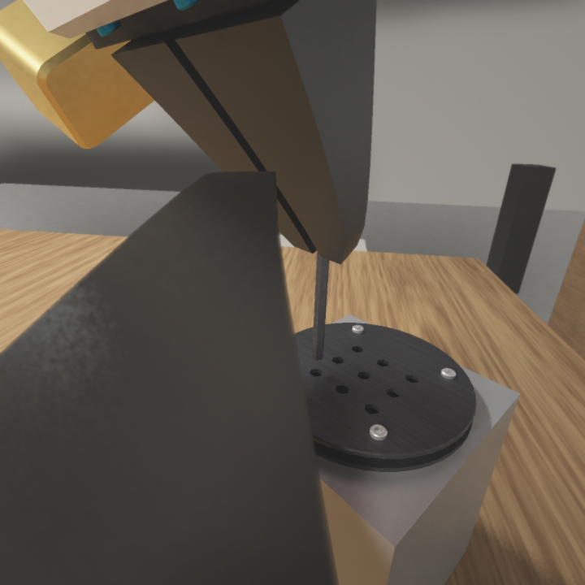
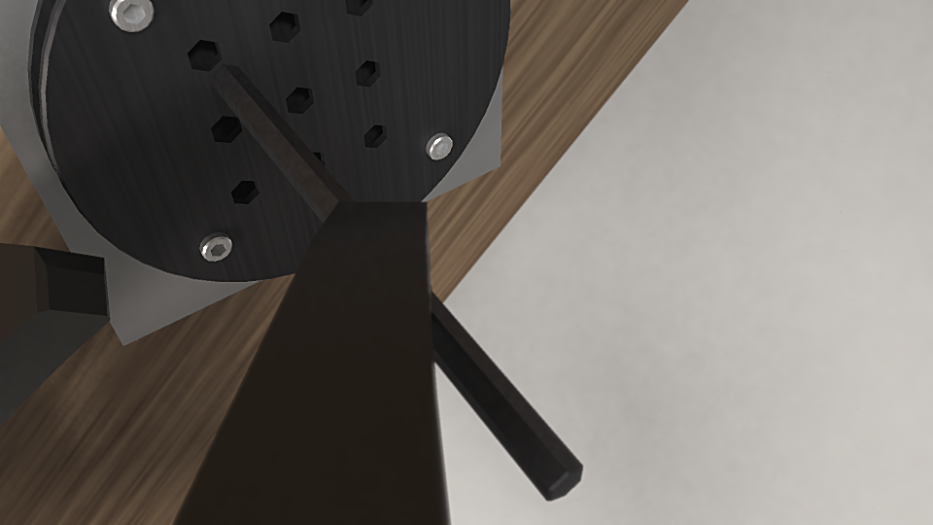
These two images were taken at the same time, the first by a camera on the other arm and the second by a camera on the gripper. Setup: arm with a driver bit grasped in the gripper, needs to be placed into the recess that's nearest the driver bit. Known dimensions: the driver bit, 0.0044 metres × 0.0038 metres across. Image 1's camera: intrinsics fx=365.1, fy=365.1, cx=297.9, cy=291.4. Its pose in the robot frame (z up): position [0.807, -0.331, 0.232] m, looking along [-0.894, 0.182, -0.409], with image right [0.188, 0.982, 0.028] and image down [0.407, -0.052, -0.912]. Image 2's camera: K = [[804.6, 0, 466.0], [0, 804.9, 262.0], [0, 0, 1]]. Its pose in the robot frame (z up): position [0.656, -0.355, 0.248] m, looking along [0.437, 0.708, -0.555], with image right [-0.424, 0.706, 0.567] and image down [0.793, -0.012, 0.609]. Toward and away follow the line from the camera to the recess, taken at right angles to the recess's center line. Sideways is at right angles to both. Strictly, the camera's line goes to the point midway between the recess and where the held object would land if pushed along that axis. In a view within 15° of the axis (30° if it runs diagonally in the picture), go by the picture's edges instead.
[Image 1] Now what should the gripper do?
It's lined up and straight, so guide it straight in.
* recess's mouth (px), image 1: (316, 372)
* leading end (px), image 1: (317, 357)
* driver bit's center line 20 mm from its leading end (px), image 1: (320, 309)
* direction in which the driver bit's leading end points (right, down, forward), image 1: [-0.03, 0.91, 0.41]
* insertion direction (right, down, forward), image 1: [-0.03, 0.91, 0.41]
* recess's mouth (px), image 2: (205, 55)
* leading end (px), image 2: (225, 77)
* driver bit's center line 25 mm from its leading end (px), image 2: (311, 179)
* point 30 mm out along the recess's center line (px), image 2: (302, 173)
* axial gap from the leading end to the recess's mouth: 7 mm
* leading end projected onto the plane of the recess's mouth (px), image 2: (207, 54)
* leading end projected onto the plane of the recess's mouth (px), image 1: (316, 372)
